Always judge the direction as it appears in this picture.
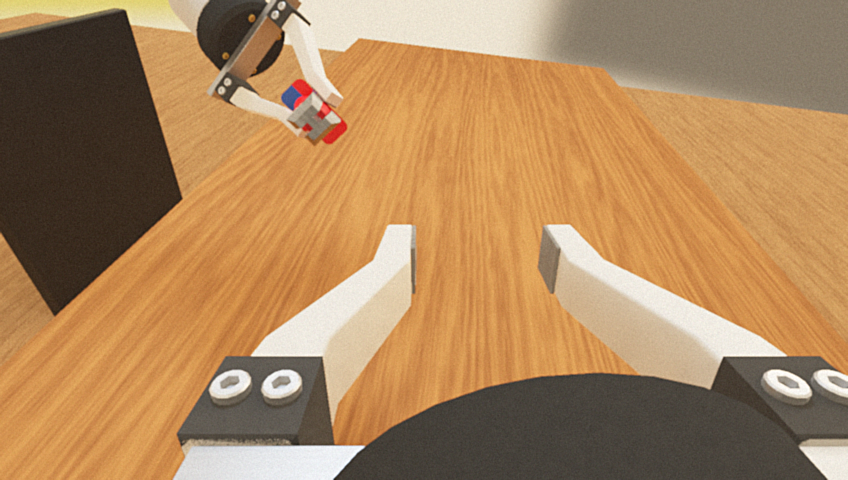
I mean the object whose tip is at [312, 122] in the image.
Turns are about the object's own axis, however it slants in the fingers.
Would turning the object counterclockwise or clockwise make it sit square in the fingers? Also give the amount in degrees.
counterclockwise, 7°
